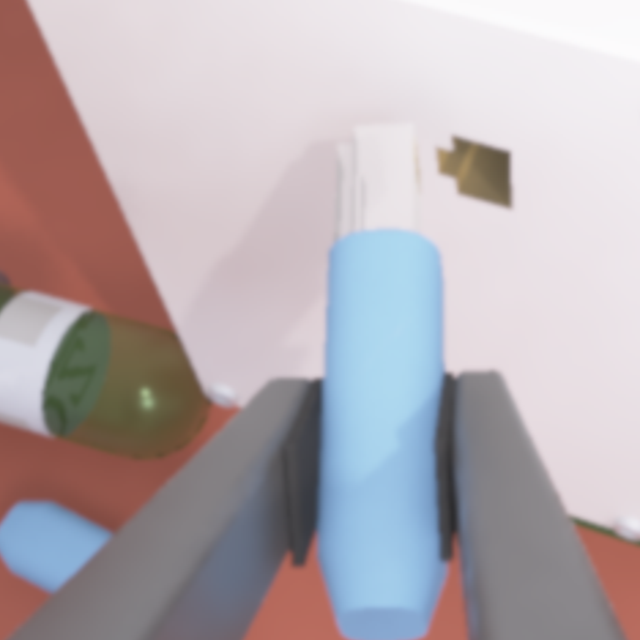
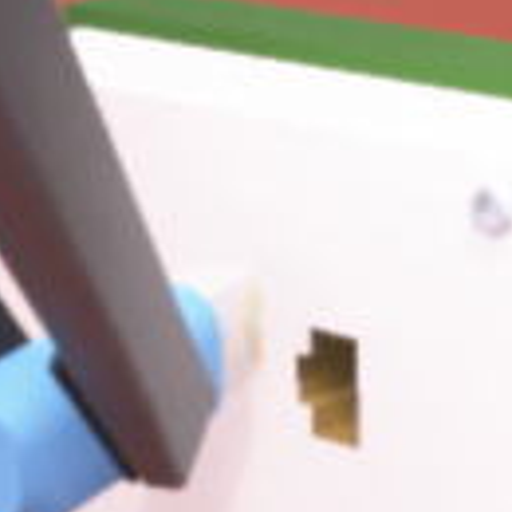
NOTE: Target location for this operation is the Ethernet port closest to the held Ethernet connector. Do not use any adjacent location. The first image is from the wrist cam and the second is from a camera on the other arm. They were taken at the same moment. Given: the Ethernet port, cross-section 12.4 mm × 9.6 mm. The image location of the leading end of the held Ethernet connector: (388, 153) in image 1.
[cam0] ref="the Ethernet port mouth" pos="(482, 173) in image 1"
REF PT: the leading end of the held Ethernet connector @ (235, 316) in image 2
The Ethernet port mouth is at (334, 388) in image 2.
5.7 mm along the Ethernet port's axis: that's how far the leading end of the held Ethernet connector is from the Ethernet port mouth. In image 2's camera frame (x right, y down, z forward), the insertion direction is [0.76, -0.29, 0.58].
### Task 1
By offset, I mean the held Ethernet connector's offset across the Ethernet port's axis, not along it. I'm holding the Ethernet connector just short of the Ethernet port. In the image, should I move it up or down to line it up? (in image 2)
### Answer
down

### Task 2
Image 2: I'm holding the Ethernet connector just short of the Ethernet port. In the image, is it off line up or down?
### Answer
up

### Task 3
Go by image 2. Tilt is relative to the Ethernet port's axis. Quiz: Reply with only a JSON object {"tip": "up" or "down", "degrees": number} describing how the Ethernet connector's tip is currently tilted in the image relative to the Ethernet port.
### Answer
{"tip": "up", "degrees": 8}

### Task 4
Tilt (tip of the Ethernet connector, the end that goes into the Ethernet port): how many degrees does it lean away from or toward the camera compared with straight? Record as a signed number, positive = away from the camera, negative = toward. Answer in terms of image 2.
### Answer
20°

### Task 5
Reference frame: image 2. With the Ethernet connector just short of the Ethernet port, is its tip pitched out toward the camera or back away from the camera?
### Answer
Back away from the camera

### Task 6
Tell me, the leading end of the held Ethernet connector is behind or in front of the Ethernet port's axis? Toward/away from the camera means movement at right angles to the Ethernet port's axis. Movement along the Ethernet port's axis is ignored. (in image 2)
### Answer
Behind

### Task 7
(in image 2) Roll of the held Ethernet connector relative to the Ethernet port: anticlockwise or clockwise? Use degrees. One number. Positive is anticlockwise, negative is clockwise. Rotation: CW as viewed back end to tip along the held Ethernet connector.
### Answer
0
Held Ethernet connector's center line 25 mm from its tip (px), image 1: (385, 347)
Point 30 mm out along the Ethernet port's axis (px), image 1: (387, 387)
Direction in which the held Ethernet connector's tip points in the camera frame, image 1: [-0.03, -0.85, 0.52]
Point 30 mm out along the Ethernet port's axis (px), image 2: (122, 455)
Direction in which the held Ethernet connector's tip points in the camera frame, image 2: [0.47, -0.37, 0.80]
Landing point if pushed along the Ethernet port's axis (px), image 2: (274, 305)
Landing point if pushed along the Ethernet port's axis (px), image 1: (407, 115)

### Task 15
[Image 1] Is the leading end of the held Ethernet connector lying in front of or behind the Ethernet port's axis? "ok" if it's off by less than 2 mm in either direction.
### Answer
In front

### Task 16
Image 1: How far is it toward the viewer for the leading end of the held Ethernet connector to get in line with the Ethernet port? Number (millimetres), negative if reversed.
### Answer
-4.4
